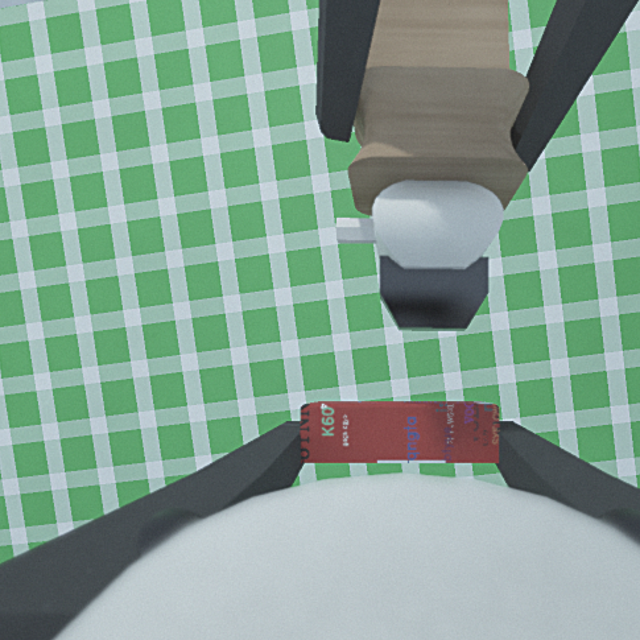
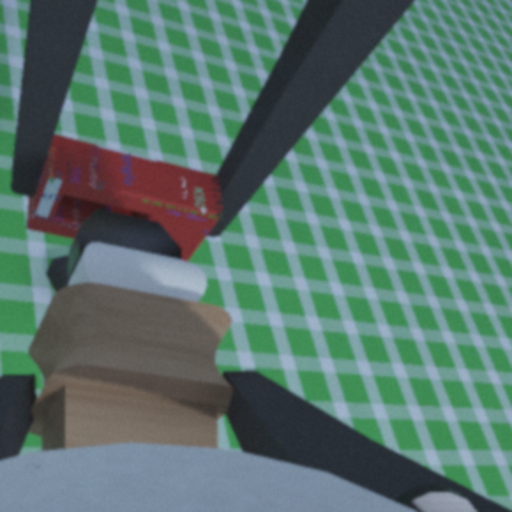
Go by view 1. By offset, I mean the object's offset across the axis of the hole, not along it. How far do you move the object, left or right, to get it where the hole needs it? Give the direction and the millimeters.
2 mm left

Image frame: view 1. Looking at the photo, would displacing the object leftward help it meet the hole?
Yes

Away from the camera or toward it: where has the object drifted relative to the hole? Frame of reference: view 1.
Toward it

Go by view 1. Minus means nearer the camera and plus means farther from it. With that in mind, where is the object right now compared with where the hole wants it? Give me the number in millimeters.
-21 mm
